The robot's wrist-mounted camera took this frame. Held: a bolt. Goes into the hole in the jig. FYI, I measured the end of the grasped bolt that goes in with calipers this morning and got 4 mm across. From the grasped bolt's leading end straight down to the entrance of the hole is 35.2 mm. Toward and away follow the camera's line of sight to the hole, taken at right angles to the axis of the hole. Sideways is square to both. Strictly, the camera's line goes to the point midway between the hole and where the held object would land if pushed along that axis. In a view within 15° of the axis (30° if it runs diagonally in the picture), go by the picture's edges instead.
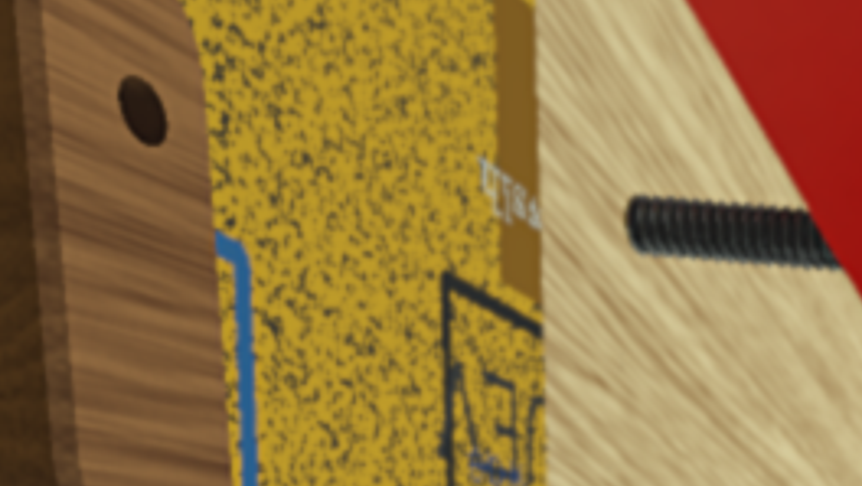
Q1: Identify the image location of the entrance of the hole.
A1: (143, 111)
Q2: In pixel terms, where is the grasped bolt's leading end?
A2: (637, 224)
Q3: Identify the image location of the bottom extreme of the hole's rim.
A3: (153, 147)
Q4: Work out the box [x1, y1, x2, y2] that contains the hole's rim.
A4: [117, 74, 167, 147]
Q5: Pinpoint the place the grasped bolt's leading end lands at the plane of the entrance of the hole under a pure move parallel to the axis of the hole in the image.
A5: (111, 222)
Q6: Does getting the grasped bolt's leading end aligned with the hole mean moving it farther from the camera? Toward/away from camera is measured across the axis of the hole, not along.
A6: Yes
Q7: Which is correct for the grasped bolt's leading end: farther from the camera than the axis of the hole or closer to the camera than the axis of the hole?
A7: Closer
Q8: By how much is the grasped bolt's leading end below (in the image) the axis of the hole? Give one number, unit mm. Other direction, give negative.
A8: +6.9
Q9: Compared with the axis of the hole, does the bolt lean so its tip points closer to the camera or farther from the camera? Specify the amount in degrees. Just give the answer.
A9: 6.8° farther
